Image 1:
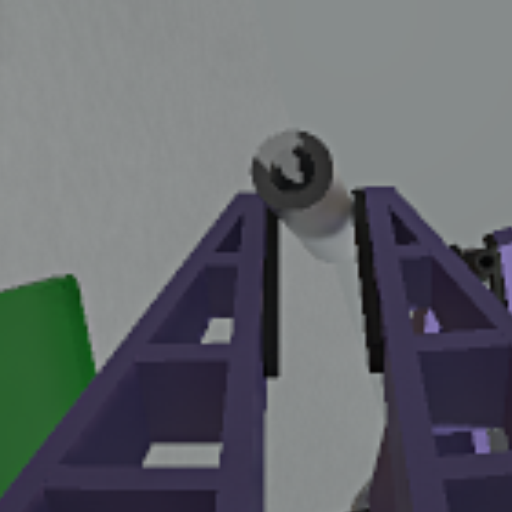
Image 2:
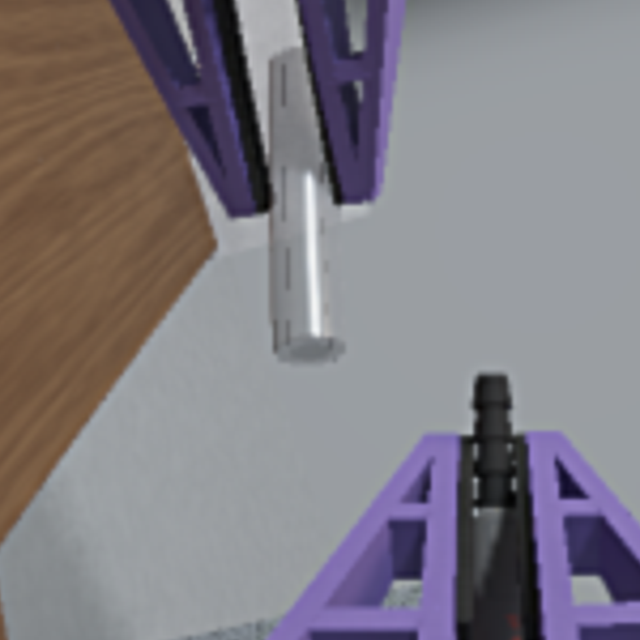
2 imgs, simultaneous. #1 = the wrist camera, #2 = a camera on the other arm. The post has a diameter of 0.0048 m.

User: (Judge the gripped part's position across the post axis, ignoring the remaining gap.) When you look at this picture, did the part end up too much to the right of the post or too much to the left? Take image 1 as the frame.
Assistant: left
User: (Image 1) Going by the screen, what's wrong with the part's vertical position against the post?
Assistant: It's high
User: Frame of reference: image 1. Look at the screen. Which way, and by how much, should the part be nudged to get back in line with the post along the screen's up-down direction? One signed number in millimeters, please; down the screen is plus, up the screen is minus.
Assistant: +4.2 mm
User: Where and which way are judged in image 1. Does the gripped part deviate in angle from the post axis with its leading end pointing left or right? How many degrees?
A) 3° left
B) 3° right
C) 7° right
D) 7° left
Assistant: C
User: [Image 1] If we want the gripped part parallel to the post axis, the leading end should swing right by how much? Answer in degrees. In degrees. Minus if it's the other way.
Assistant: -7
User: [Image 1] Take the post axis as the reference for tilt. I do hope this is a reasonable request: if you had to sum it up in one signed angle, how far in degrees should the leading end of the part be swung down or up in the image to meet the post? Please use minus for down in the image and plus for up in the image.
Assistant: +4°
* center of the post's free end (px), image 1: (486, 261)
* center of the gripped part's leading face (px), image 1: (333, 234)
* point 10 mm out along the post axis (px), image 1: (497, 257)
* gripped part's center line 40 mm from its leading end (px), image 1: (298, 180)
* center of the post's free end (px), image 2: (491, 376)
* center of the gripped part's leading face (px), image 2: (309, 352)
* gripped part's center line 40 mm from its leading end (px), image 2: (300, 95)
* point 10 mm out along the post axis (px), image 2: (489, 295)
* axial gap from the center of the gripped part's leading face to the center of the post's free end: 6.6 mm
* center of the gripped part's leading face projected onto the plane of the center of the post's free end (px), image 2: (308, 401)
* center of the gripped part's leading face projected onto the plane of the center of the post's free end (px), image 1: (333, 237)
